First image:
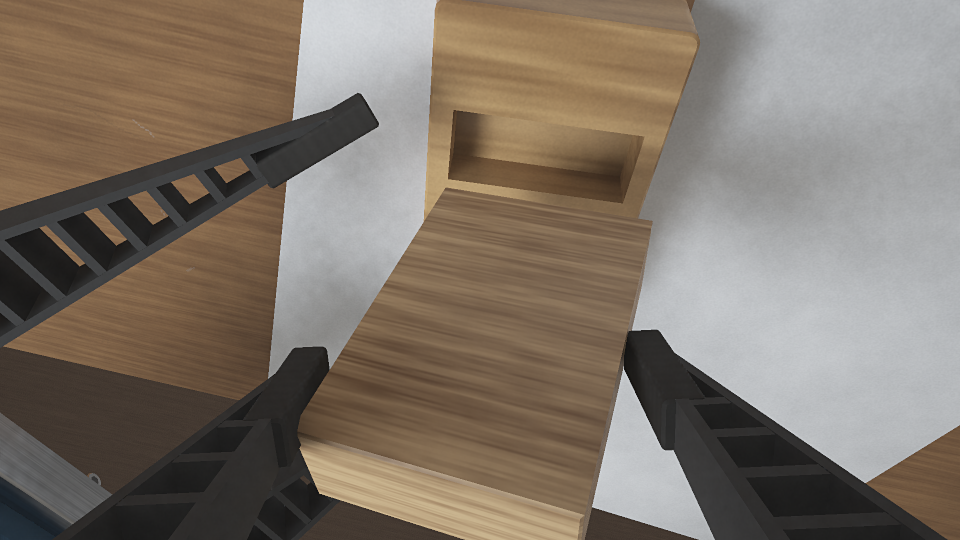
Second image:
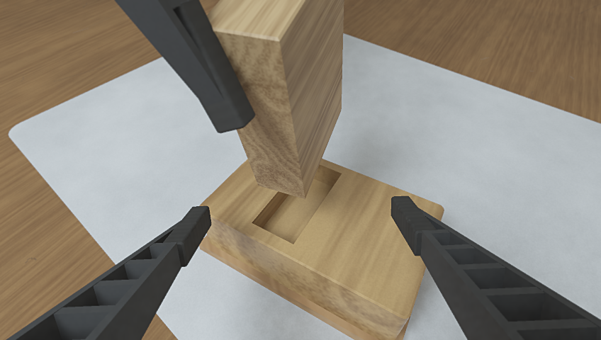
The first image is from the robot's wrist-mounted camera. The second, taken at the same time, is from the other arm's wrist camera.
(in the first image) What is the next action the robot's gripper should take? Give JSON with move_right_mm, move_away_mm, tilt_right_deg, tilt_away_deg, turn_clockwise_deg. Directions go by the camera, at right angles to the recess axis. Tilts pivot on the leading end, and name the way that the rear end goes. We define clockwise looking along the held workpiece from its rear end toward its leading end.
{"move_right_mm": -1.2, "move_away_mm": -0.2, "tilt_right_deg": 14, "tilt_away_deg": 1, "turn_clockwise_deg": 9}
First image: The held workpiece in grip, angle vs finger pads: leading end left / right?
right
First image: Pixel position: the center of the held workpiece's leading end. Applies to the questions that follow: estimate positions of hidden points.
x=544, y=236
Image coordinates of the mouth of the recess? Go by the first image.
x=542, y=158
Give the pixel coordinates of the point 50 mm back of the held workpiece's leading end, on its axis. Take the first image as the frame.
x=468, y=419
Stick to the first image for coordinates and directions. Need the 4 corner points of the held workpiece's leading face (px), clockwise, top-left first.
x=448, y=188, x=650, y=220, x=640, y=284, x=454, y=249
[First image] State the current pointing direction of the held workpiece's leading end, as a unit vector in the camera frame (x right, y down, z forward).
[0.32, -0.65, 0.68]
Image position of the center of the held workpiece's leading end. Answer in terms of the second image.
x=302, y=146
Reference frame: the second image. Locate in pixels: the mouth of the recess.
x=300, y=196
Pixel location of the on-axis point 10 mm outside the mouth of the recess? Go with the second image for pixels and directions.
x=300, y=181
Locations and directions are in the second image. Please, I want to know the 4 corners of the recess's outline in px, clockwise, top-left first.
x=305, y=158, x=341, y=173, x=293, y=244, x=251, y=222
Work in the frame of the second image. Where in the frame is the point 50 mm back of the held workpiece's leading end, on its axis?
x=287, y=35
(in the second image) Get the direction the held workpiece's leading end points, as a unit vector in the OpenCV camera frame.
[0.08, 0.55, 0.83]
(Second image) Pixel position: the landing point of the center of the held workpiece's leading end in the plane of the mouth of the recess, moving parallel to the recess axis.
x=301, y=194
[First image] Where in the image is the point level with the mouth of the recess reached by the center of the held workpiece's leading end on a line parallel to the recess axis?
x=546, y=159
